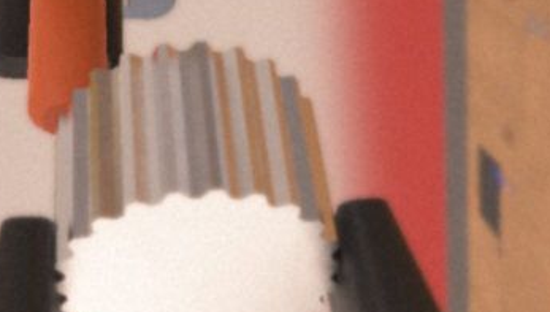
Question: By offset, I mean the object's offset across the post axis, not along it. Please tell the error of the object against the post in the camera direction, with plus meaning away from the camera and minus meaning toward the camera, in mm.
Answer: +2.7 mm

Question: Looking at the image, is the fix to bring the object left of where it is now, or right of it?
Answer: The fix is to bring it left.

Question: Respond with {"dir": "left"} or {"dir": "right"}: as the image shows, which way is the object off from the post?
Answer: {"dir": "right"}
